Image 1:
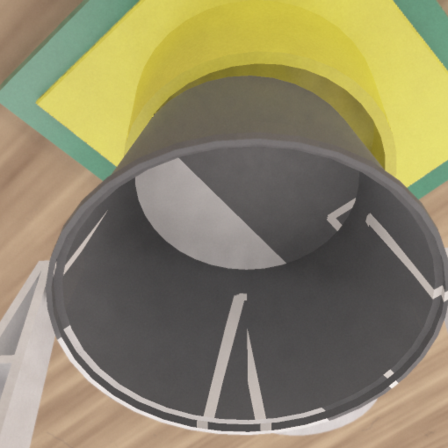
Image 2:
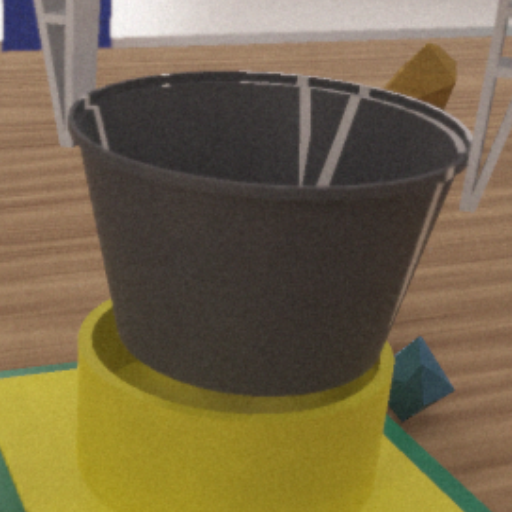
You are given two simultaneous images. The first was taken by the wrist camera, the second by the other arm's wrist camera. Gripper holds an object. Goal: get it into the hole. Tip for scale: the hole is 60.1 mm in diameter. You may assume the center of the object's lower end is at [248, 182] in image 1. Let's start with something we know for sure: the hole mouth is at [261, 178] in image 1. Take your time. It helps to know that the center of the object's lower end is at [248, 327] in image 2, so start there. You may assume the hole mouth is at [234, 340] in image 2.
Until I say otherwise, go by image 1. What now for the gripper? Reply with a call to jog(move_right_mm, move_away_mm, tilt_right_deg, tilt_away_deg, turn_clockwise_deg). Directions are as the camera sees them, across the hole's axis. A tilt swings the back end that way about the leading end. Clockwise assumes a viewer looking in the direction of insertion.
jog(3.2, 2.5, 0, 2, 0)
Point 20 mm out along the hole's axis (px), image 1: [265, 231]
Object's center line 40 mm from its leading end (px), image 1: [252, 300]
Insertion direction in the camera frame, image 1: [-0.07, -0.64, 0.76]
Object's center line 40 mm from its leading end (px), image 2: [266, 136]
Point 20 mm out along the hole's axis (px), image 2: [243, 251]
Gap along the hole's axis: 5 mm
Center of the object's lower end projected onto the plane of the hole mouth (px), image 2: [246, 348]
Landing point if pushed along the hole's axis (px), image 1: [247, 171]
